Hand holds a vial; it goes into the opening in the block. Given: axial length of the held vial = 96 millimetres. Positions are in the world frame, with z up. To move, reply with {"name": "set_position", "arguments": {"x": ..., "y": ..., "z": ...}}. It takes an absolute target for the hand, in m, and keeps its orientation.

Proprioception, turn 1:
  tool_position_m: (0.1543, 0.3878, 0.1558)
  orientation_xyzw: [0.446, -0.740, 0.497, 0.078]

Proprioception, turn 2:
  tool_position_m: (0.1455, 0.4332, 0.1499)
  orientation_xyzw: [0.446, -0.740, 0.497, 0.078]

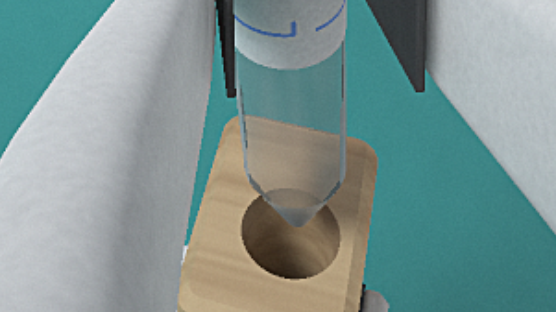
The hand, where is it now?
(0.1455, 0.4332, 0.1499)
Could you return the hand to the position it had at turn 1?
{"name": "set_position", "arguments": {"x": 0.1543, "y": 0.3878, "z": 0.1558}}
